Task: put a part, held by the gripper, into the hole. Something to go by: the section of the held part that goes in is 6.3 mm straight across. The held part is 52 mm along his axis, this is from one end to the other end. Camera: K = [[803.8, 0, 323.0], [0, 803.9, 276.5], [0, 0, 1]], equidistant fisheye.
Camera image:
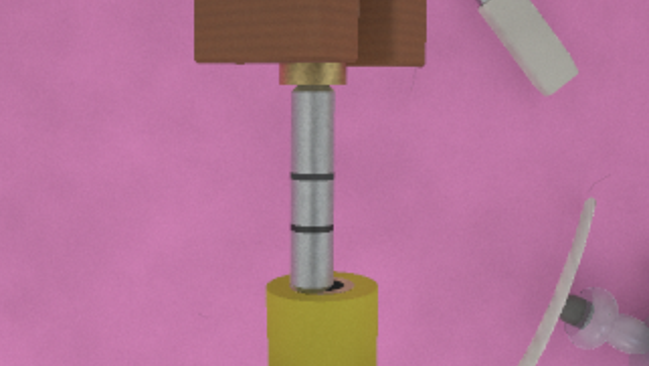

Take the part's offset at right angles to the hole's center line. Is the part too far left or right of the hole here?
left
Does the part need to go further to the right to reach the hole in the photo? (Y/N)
Y
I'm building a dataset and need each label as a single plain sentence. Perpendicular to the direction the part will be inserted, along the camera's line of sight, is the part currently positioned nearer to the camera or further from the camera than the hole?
It is positioned nearer to the camera.
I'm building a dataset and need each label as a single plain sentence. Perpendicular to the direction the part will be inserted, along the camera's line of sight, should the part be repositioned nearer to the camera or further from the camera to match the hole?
It should be repositioned further from the camera.
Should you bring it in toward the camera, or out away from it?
Out away from it
